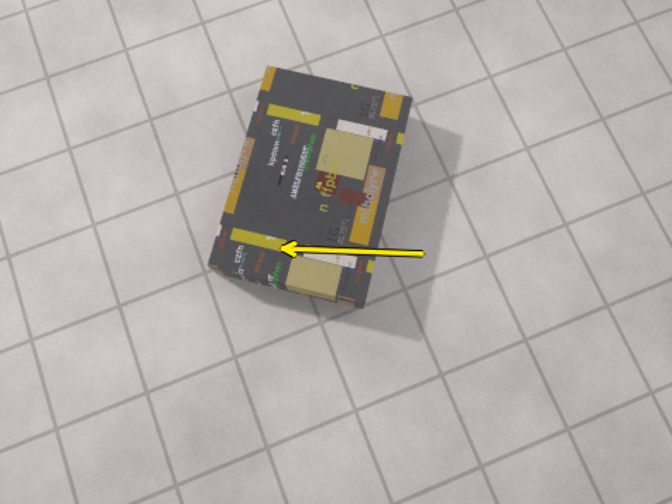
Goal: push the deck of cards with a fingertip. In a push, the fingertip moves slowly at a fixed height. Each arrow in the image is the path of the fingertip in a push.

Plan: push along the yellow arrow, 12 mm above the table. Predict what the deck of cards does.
It slides, and turns clockwise by about 40° (seen from above).
